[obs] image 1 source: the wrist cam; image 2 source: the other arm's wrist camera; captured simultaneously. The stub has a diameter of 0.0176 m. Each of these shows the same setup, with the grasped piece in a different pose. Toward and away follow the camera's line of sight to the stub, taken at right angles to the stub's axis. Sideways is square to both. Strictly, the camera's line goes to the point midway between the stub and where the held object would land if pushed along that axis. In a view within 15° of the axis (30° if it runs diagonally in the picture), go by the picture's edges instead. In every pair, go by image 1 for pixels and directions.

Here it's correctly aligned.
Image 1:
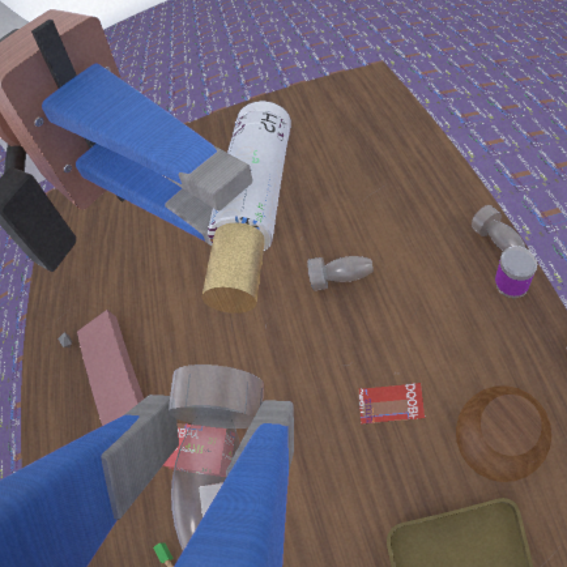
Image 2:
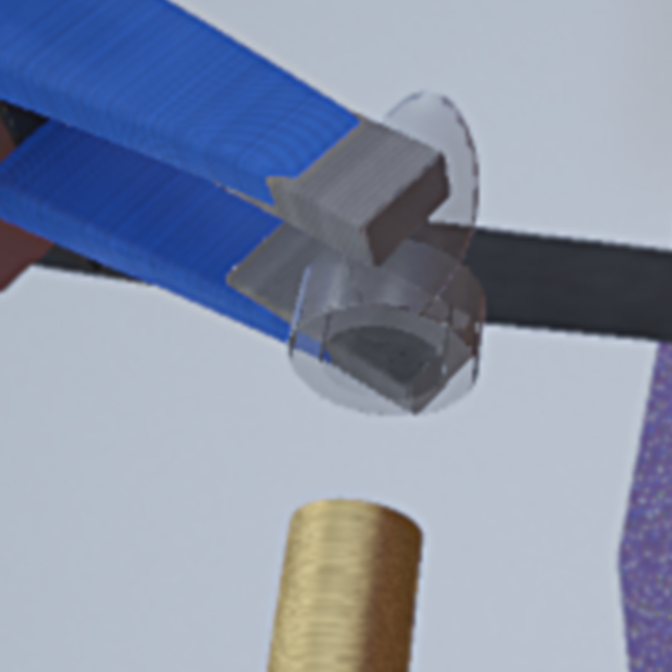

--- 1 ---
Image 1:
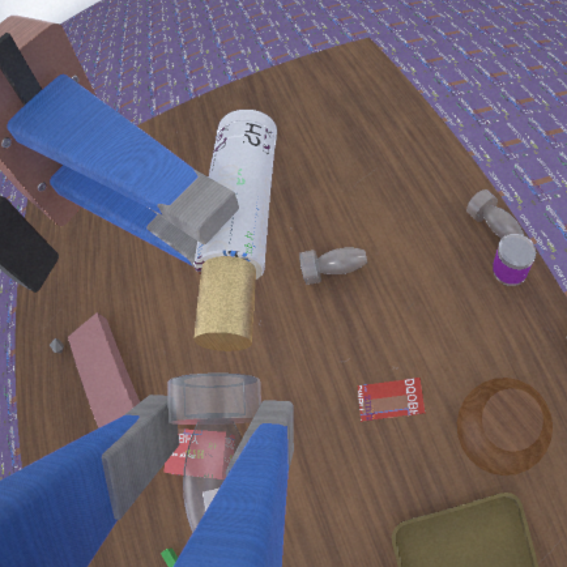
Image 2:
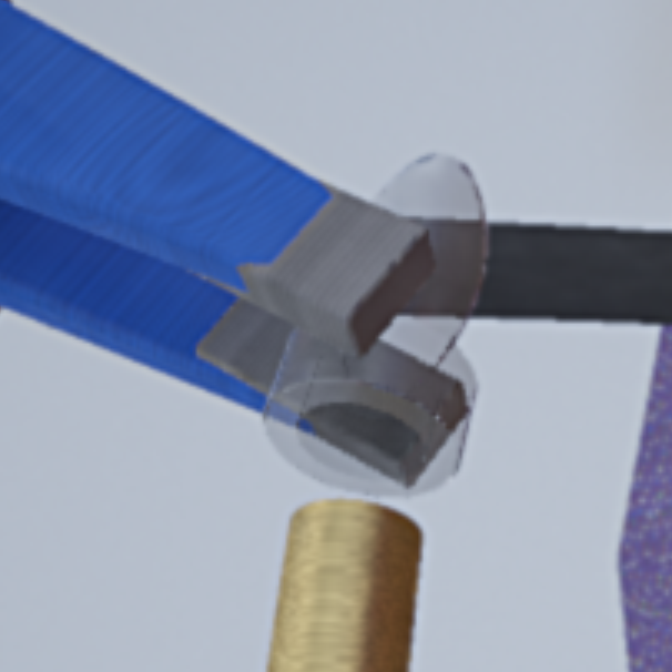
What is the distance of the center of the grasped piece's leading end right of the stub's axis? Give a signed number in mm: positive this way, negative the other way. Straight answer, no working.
-2.0
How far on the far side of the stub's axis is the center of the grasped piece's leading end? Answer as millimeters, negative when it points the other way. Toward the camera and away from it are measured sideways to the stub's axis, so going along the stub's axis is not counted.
-0.1
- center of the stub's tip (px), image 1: (222, 342)
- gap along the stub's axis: 12.0 mm

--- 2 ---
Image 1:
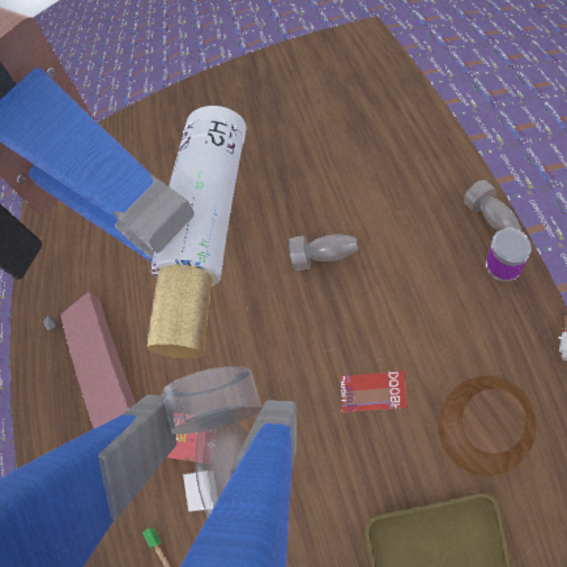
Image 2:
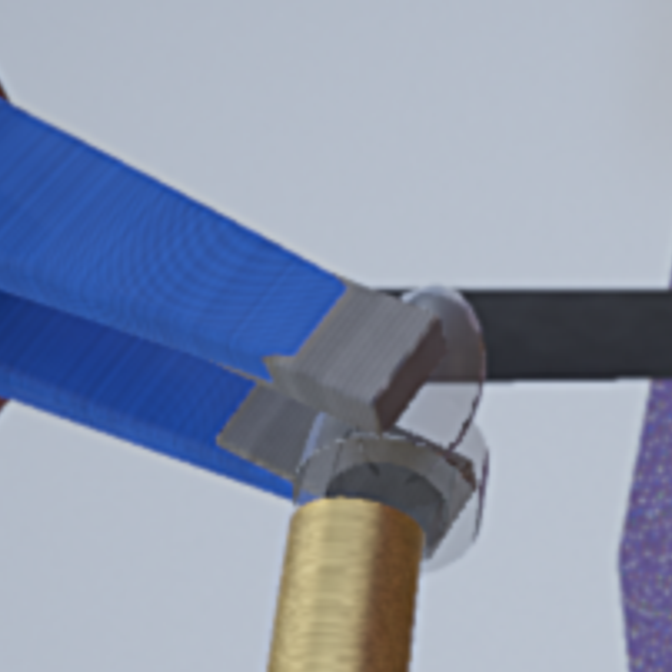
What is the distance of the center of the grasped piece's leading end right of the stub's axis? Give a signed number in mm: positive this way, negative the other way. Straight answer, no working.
10.4
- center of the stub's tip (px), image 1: (175, 351)
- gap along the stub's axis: 8.8 mm

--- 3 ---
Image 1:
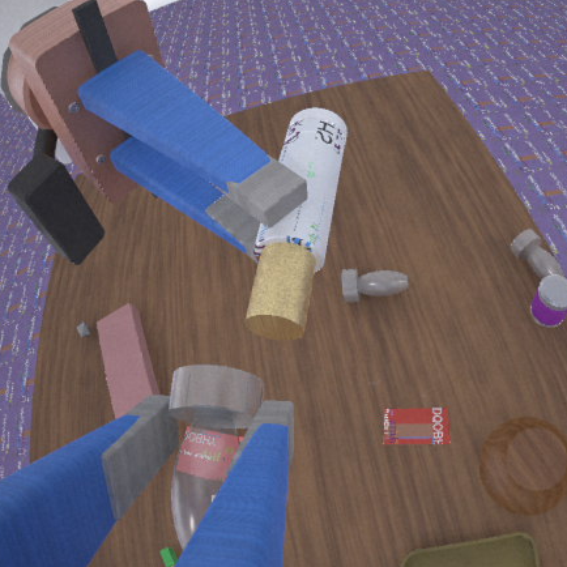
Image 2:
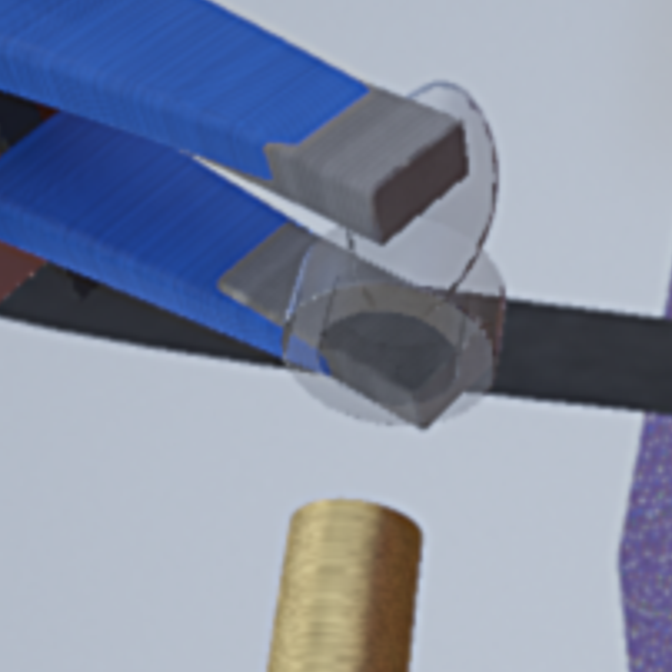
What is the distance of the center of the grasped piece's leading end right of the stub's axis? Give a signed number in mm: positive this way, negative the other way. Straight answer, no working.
-13.1
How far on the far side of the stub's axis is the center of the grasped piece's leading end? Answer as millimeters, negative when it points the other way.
8.6
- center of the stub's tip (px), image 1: (274, 328)
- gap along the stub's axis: 16.0 mm
